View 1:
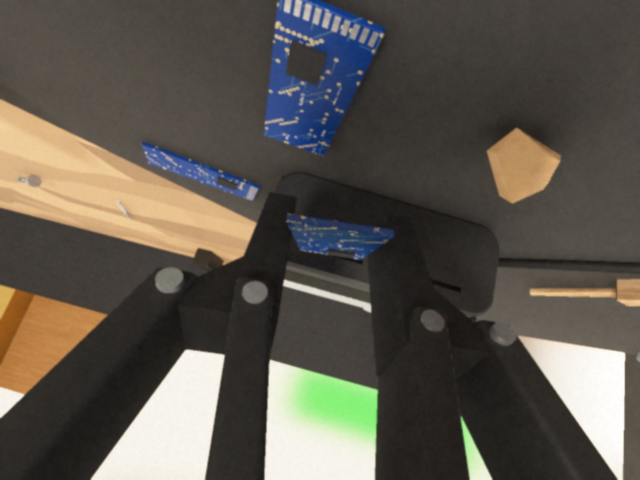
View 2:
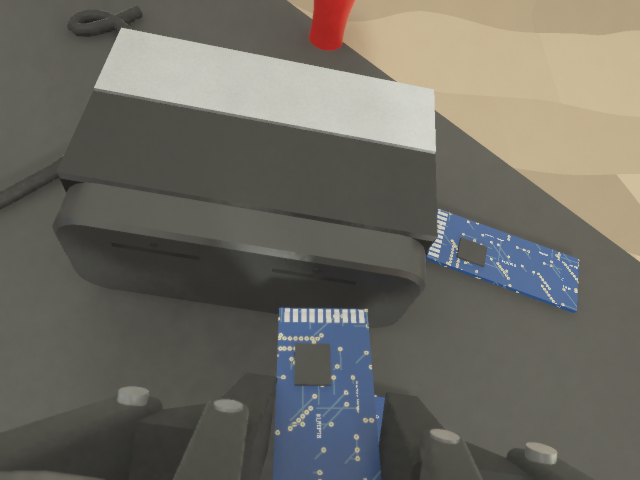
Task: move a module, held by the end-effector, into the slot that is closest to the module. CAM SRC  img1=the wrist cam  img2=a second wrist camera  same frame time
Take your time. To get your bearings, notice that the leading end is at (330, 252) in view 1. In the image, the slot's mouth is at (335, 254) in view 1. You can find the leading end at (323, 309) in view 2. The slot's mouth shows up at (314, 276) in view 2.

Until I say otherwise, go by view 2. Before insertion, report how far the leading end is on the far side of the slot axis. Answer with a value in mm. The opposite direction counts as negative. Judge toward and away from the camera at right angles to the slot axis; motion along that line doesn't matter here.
-1.9

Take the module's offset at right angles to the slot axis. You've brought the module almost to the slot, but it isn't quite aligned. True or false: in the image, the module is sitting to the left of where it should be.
False

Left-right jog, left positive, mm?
3.1 mm

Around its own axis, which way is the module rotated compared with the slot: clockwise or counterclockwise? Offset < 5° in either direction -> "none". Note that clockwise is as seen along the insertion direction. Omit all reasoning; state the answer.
Counterclockwise

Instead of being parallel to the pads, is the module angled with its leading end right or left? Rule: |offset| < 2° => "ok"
Left

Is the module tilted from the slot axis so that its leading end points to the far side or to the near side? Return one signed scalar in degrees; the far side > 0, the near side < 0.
7

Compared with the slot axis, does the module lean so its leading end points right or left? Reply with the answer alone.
Left

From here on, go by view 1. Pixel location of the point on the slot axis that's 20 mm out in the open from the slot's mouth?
(345, 242)

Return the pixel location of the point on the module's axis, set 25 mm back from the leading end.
(333, 243)

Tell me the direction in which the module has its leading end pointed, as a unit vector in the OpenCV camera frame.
[0.00, 0.14, 0.99]

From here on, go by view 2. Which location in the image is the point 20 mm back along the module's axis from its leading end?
(325, 388)

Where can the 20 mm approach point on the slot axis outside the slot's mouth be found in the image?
(305, 351)

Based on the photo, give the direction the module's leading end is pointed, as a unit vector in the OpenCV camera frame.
[-0.02, -0.79, 0.61]

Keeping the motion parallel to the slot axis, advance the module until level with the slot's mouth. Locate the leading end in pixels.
(326, 274)

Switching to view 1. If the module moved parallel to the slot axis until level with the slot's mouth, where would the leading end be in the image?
(327, 257)

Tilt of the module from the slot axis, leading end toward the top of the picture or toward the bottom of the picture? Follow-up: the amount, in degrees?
6° up
